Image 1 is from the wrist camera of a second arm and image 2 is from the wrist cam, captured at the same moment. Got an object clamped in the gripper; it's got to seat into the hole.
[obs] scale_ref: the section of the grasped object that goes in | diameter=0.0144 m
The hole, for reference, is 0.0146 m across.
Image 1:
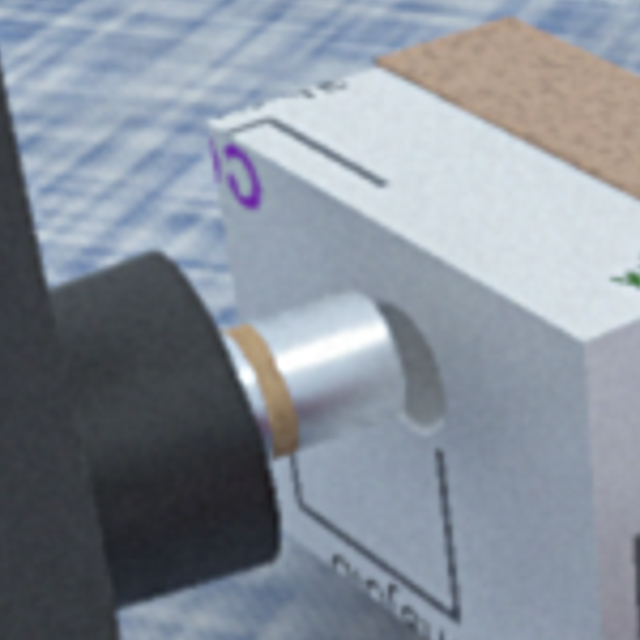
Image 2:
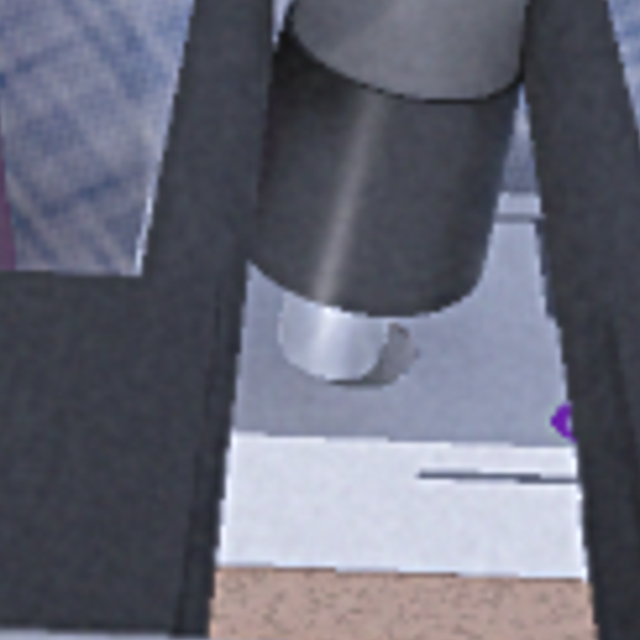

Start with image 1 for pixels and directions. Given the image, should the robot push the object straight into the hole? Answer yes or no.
No. Tilt the object's rear end 3° toward the bottom of the picture and 9° to the near side, pivoting on its tip. Shift the object 3 mm toward the bottom of the picture and 7 mm to the far side. Then slide it straight in.
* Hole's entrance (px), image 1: (402, 368)
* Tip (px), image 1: (377, 352)
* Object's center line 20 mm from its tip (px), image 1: (199, 413)
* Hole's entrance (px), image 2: (359, 349)
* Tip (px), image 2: (328, 345)
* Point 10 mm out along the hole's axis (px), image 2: (362, 293)
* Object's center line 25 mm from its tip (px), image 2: (366, 194)
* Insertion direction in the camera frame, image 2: [-0.03, 0.89, 0.45]
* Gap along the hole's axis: 6 mm
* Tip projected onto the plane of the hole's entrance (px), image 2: (326, 377)
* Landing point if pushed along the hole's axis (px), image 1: (421, 335)

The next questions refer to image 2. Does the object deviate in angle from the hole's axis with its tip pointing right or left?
Left

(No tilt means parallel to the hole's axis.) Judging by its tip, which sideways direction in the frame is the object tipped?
Left
